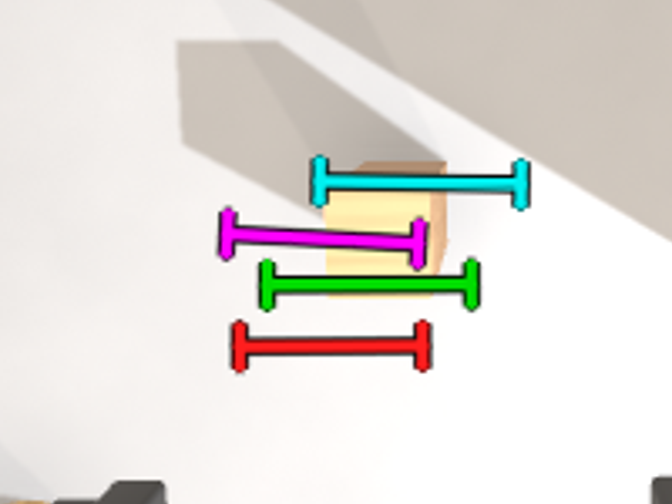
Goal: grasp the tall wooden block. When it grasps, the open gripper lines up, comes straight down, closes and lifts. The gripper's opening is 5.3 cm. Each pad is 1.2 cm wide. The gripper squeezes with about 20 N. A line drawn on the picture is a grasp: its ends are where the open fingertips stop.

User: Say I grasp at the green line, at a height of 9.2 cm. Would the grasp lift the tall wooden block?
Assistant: Yes.
